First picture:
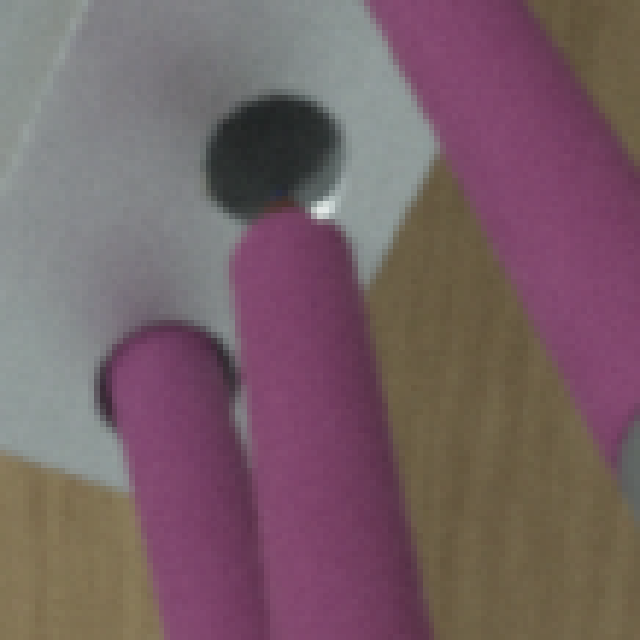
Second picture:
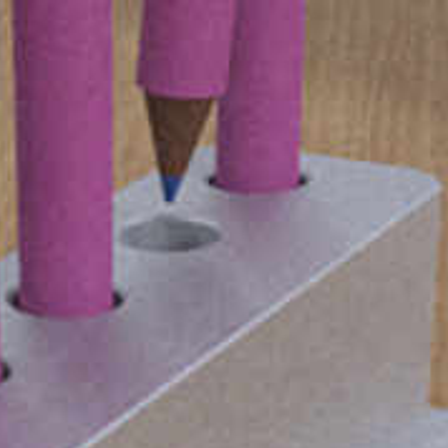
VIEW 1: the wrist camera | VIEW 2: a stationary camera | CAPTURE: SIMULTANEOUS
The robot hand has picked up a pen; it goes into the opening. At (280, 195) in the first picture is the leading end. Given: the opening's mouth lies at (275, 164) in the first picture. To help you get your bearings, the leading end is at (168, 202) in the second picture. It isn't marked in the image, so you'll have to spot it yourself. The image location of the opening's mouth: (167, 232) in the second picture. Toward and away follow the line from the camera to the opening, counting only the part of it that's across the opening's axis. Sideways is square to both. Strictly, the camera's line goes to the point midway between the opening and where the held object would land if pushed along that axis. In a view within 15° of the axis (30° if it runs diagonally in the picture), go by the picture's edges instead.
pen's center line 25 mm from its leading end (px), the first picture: (302, 327)
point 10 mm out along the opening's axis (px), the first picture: (293, 210)
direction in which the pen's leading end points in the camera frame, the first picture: [0.08, -0.53, 0.84]
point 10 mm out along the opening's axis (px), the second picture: (168, 152)
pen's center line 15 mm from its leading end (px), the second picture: (181, 79)
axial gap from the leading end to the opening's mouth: 3.4 mm
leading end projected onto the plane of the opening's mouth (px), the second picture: (168, 228)
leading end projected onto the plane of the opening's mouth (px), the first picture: (274, 180)
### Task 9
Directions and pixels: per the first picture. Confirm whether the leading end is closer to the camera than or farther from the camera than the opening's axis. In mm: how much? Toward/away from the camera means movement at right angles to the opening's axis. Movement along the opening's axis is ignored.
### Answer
1.4 mm farther
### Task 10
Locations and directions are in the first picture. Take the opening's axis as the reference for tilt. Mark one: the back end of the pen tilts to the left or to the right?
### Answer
left
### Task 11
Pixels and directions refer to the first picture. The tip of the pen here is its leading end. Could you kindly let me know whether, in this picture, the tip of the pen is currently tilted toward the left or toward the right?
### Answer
The tip is tilted toward the right.
